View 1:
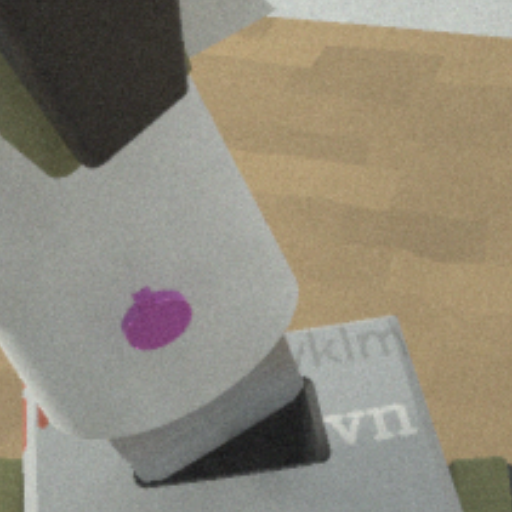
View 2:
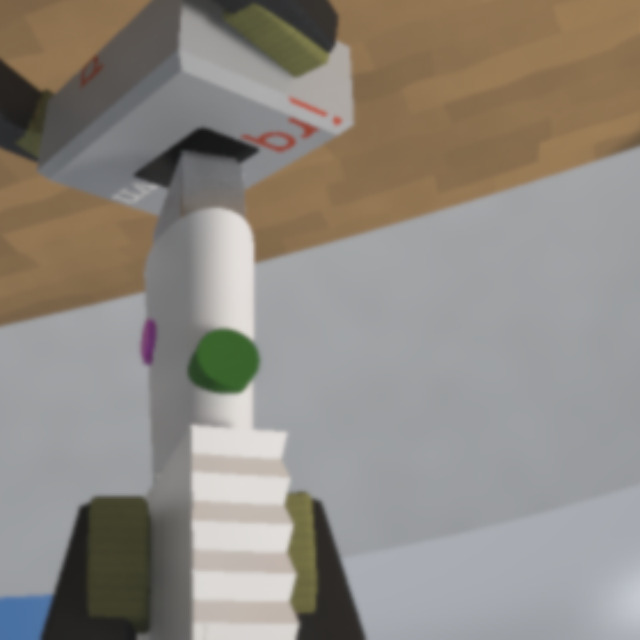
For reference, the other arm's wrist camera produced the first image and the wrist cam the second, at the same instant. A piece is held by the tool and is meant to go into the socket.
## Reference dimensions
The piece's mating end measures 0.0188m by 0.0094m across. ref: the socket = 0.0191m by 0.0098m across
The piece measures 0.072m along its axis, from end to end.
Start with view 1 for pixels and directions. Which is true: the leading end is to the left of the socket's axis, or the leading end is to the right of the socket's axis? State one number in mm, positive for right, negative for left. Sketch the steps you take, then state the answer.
Leading end at (210, 411), socket at (227, 431)
Gap along the axis ≈ 5.2 mm
Pushed straight in, it lands at (212, 436)
Its miss has a component of 14.9 px left
Scale that way ≈ 9.25 px/mm
Offset = 14.9 / 9.25 = 1.6 mm
=> -1.6

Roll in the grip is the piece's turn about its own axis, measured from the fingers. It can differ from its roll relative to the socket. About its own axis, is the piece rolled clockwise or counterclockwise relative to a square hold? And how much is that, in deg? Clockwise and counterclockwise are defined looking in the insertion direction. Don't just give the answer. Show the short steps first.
Across its leading end, its midline runs from (143, 451) to (275, 371)
Square in the fingers, that would run from (154, 464) to (263, 359)
So it's rolled about 15° clockwise
=> 15° clockwise

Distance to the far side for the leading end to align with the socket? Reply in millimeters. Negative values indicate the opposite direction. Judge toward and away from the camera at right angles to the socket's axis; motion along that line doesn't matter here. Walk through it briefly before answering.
View 1: leading end at (210, 411), socket at (227, 431)
View 2: leading end at (195, 187), socket at (194, 163)
Let g be the gap along the axis, d the offset away from view 1's camera, and s the offset to the right in view 1
s ≈ -1.6 mm
In view 1 it looks 2.2 mm out along the axis: 0.52 g + 0.86 d + 0.01 s = 2.2
In view 2 it looks 3.8 mm out along the axis: 0.88 g + 0.28 d + 0.38 s = 3.8
Solving: g = 5.2 mm, d = -0.6 mm
=> 0.6

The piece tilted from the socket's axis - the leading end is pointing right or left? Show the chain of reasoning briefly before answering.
Leading end at (210, 411)
30 mm back along its center line: (111, 245)
If it were straight, that would be at (191, 210)
The difference has a component of 81.3 px left
At about 12.55 px/mm, that's 81.3 / 12.55 = 6.5 mm
Its back end leans asin(6.5 / 30) = 13° that way, so its leading end points right
=> Right

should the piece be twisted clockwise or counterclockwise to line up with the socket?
clockwise

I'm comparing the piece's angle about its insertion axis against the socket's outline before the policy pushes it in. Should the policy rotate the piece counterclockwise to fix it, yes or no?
No.

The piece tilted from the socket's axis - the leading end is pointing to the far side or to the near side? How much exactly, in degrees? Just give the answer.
5° to the far side

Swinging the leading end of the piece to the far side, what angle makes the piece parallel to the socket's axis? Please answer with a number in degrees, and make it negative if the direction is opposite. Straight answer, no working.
-5
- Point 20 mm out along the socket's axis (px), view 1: (218, 320)
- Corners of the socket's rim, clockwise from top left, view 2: (137, 175), (202, 130), (254, 149), (186, 192)
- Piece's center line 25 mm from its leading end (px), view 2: (198, 327)
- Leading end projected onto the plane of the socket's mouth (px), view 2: (197, 158)

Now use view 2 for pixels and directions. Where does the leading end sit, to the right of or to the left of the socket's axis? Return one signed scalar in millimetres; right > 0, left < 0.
0.5

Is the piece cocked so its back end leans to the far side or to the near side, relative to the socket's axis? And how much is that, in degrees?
13° to the near side
